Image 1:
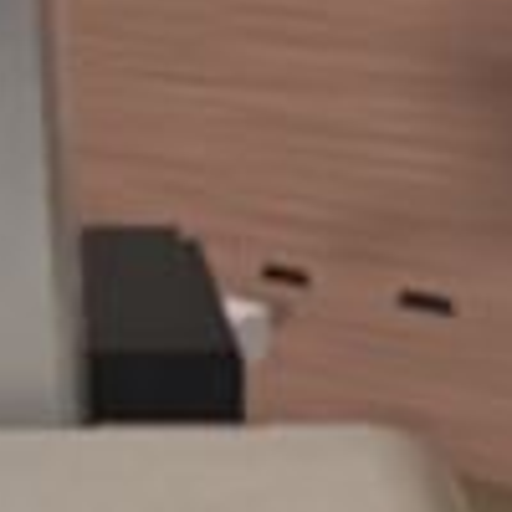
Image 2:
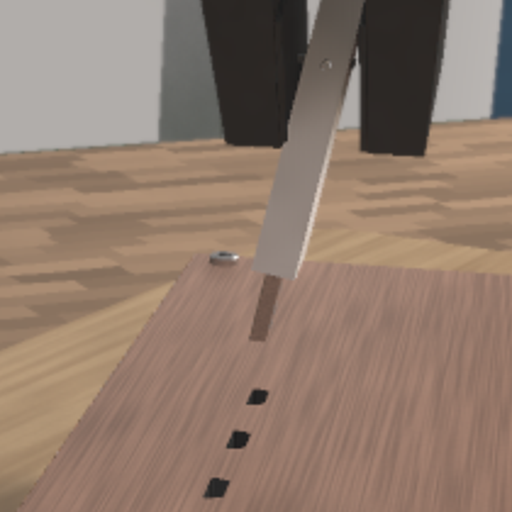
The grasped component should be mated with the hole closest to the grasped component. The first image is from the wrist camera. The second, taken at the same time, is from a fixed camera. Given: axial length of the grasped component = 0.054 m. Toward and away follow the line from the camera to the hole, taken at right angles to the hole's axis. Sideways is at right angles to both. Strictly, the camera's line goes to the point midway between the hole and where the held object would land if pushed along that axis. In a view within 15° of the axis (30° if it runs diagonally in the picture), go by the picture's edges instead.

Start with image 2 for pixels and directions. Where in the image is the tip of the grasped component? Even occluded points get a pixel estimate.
[260, 333]
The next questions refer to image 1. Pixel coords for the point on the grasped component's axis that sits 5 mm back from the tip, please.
[244, 316]
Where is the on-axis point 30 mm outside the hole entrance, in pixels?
[122, 377]
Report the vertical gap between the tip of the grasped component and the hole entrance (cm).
0.9 cm
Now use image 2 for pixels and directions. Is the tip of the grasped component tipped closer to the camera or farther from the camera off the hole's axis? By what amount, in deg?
Farther, 5°
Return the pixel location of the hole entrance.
[258, 396]
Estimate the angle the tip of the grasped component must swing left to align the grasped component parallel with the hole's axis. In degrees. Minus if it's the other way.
-10
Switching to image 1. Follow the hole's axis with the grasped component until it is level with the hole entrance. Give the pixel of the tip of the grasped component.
[309, 279]
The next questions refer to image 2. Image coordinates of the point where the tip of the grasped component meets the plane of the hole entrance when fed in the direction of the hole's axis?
[255, 404]
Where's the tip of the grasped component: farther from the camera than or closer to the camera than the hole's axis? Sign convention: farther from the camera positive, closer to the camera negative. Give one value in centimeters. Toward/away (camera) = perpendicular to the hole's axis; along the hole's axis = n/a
-0.3
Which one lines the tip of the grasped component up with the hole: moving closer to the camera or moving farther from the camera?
Farther
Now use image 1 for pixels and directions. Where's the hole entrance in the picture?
[285, 275]
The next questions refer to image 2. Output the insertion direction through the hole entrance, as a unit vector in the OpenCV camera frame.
[0.00, 0.94, 0.35]
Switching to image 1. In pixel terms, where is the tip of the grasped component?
[267, 307]
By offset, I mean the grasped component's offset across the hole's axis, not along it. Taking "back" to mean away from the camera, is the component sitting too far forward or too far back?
too far forward
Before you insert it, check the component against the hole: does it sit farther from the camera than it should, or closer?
Closer
